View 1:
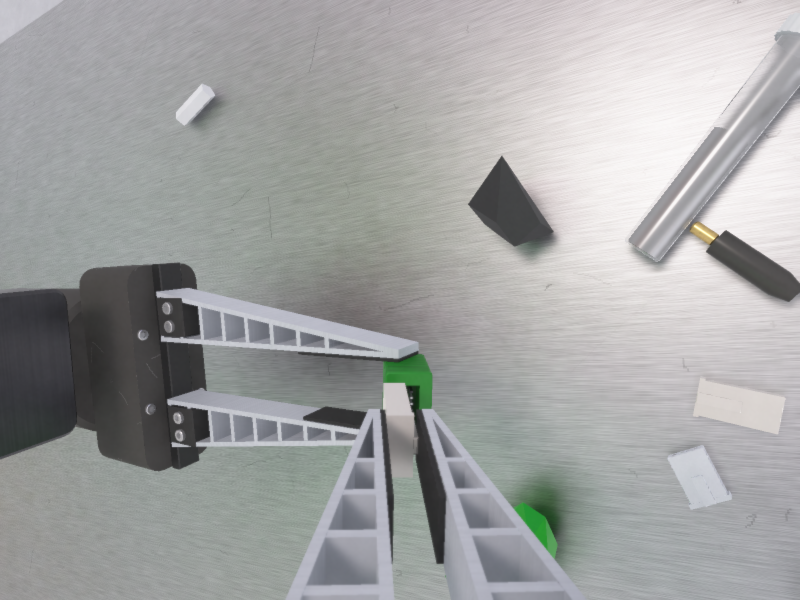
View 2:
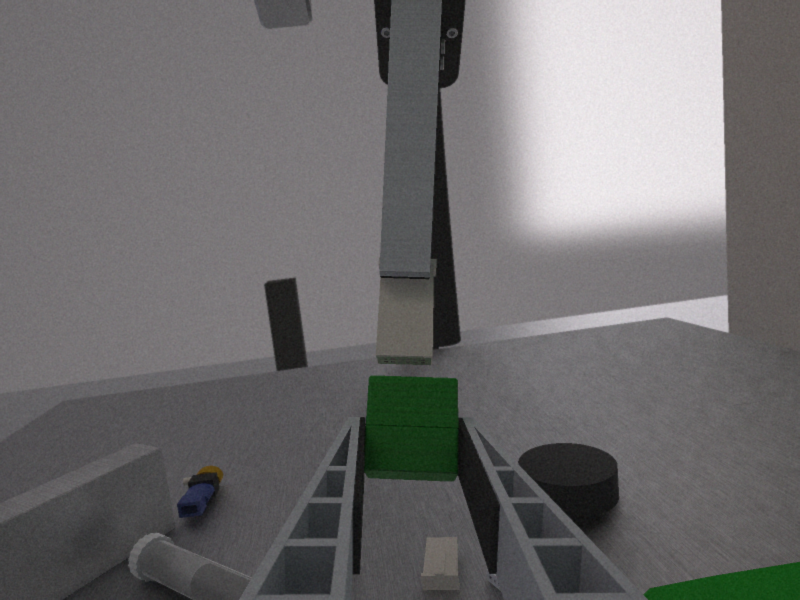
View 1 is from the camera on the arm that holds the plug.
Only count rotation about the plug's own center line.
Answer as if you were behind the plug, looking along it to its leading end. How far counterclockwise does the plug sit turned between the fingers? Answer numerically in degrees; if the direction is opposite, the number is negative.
0
